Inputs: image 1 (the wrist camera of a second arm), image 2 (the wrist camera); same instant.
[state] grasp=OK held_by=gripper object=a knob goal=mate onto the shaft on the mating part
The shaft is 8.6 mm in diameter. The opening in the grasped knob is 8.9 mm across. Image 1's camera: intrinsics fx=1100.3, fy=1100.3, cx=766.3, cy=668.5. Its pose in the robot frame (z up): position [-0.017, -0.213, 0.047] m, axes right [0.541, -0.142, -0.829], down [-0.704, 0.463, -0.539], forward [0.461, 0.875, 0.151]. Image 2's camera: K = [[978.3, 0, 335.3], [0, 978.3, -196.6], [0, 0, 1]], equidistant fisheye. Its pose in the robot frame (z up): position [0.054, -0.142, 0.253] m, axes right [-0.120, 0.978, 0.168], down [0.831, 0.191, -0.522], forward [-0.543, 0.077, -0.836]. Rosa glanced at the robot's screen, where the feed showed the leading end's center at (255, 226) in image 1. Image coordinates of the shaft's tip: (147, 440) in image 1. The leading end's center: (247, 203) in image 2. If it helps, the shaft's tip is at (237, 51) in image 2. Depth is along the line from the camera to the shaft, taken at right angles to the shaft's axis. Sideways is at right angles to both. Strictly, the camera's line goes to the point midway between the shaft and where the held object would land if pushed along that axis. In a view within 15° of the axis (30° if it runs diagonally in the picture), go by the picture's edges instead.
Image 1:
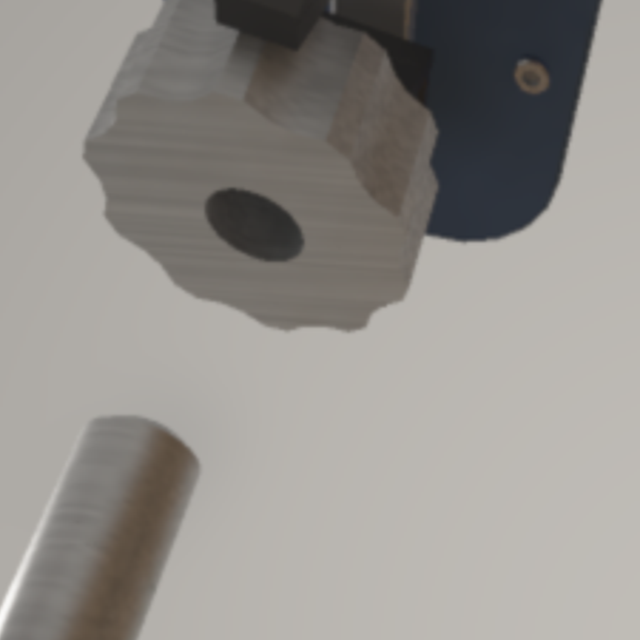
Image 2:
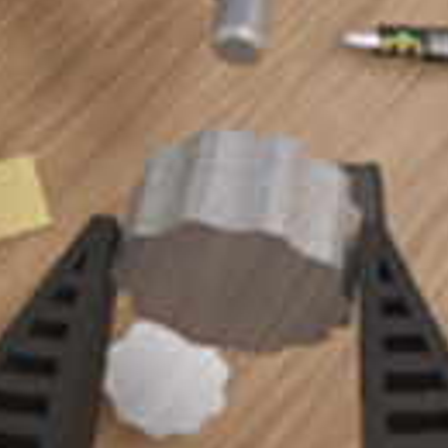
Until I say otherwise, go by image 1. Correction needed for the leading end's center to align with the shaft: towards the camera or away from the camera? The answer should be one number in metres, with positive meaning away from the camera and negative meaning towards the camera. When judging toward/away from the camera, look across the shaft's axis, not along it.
-0.004

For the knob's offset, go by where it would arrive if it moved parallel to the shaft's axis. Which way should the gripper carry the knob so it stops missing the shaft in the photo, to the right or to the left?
It should carry it to the left.

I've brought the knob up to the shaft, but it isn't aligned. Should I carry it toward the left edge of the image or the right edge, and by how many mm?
The left edge, 1 mm

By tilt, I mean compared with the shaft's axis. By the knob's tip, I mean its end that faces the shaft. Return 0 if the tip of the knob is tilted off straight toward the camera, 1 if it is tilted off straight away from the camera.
1

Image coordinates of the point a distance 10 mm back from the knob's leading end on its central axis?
(282, 153)

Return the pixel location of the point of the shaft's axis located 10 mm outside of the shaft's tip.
(185, 347)

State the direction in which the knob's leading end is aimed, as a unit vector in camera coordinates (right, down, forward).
[-0.07, 0.90, -0.43]

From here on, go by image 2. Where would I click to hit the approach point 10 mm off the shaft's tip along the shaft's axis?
(230, 97)

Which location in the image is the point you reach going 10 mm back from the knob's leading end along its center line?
(235, 265)

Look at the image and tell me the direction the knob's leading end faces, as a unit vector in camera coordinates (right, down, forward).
[0.07, -0.46, 0.88]

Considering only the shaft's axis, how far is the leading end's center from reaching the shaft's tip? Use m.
0.029 m

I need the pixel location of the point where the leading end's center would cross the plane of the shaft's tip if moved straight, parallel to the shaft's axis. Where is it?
(264, 53)

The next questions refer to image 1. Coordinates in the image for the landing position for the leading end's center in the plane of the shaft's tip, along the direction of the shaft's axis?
(156, 471)
